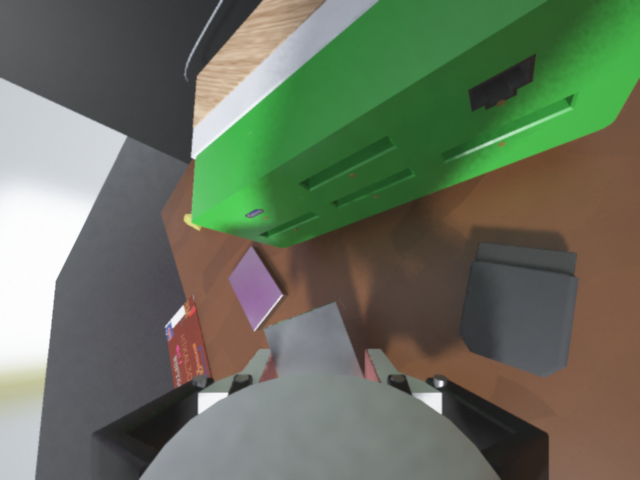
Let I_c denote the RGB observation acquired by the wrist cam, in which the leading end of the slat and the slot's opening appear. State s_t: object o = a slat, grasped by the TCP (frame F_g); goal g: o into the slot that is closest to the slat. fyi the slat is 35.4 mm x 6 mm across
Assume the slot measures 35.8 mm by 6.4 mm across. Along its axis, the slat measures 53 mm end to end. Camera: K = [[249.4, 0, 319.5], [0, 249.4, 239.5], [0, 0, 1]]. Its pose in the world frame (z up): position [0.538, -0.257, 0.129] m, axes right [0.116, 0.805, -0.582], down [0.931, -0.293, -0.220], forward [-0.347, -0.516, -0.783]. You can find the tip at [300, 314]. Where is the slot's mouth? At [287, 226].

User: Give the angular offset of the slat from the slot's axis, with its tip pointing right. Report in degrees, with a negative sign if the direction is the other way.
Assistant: -14

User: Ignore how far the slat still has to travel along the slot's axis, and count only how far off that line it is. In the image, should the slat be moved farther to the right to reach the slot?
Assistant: No

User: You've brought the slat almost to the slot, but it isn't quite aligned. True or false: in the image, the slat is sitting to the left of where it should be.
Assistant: False

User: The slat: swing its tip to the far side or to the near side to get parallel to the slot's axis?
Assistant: Far side

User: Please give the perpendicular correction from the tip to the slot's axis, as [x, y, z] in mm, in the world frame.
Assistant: [0.0, 0.1, 4.3]

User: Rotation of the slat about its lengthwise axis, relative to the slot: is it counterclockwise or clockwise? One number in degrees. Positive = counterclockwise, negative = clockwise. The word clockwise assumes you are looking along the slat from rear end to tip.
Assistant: -36

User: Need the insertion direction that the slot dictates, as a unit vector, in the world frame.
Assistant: [-1.00, 0.00, 0.00]

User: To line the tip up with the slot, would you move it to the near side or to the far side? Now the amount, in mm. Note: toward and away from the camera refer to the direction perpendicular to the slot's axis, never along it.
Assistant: Near side, 3 mm

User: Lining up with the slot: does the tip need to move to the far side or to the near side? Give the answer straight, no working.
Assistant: Near side

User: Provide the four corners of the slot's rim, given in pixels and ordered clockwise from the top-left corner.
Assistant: [259, 235], [310, 212], [318, 216], [268, 237]

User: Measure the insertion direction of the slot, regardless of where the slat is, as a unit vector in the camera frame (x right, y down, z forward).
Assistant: [-0.12, -0.93, 0.35]

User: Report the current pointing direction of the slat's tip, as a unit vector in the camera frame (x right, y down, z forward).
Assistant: [-0.35, -0.92, 0.19]

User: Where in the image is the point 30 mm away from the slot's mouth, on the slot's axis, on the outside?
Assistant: [292, 282]

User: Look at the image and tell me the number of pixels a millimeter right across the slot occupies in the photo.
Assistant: 1.9

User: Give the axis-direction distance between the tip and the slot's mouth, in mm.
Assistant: 45 mm

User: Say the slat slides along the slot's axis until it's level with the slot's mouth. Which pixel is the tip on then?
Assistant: [292, 228]

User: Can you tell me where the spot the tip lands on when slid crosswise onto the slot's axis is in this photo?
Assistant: [294, 314]

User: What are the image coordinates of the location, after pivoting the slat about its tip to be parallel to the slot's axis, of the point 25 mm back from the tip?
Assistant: [305, 372]
